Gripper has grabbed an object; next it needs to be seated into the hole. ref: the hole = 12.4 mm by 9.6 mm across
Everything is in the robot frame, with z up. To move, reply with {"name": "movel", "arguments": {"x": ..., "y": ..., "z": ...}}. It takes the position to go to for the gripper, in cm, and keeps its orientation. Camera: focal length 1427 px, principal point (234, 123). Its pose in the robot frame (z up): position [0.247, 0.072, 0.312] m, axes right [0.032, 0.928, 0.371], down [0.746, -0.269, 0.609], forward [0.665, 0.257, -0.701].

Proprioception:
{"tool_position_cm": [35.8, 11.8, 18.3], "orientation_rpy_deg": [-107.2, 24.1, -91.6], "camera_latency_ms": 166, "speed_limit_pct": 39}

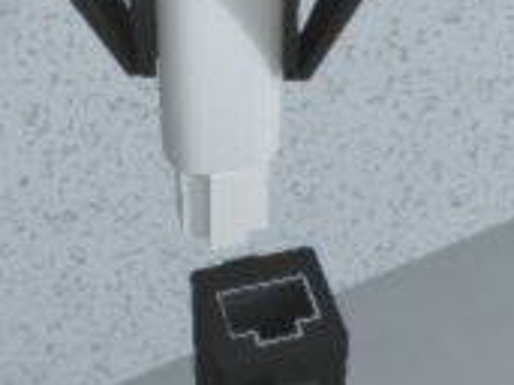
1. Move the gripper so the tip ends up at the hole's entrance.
{"name": "movel", "arguments": {"x": 37.0, "y": 12.1, "z": 19.1}}
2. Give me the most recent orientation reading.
[-107.2, 24.1, -91.6]
